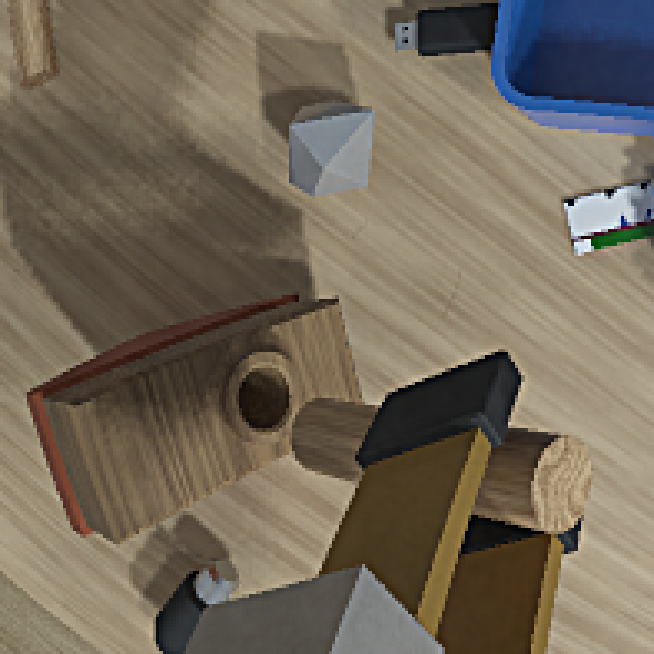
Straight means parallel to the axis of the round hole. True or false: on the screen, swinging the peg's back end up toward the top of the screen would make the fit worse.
False
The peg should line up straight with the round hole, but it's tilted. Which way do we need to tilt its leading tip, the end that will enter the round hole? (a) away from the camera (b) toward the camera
a
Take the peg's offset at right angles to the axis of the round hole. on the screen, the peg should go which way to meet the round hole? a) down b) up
b
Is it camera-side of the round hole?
Yes.
